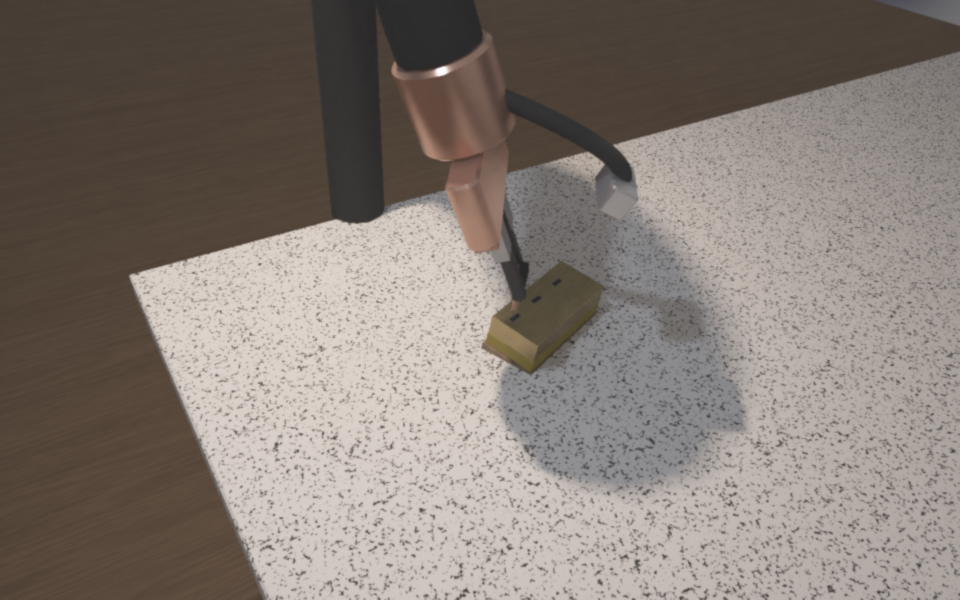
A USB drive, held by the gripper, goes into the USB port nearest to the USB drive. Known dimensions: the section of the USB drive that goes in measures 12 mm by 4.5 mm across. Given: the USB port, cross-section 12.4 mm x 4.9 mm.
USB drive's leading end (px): (514, 305)
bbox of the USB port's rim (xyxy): [508, 312, 521, 322]
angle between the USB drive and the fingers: 25 degrees
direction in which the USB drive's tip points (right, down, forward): [-0.15, 0.73, 0.67]
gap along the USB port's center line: 10.9 mm

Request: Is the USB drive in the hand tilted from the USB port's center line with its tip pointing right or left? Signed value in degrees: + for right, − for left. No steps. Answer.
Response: 0

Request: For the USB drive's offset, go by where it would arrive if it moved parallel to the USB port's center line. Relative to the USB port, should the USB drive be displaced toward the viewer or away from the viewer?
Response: Toward the viewer

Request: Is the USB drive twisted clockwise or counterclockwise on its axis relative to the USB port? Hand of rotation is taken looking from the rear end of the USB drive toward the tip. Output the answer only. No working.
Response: counterclockwise

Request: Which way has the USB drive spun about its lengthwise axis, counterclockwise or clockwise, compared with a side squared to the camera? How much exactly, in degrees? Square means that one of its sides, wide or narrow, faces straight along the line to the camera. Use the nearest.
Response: counterclockwise, 7 degrees
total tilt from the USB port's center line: 0 degrees
